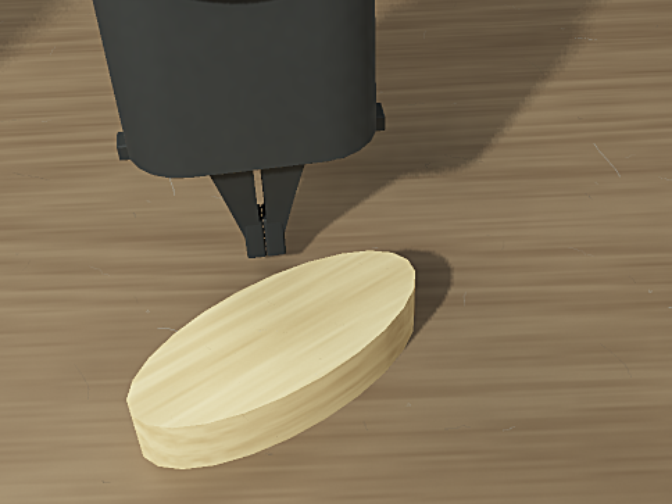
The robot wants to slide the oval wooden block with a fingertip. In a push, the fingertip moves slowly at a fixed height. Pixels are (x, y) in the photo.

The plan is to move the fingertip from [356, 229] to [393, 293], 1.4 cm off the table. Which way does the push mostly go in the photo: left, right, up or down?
down

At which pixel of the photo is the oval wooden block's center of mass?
[281, 354]

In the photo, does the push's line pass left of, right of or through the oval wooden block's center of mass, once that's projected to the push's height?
Right of it

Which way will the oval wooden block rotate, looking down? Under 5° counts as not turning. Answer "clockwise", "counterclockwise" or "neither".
clockwise
